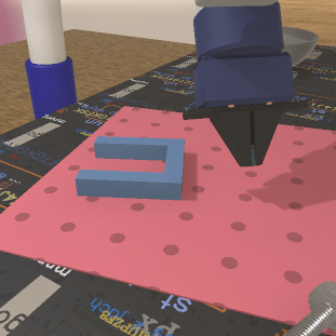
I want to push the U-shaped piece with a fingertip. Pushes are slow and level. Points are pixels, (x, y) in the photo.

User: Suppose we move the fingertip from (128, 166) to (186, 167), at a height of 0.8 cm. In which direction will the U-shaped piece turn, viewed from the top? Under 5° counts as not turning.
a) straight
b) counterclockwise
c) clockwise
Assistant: a
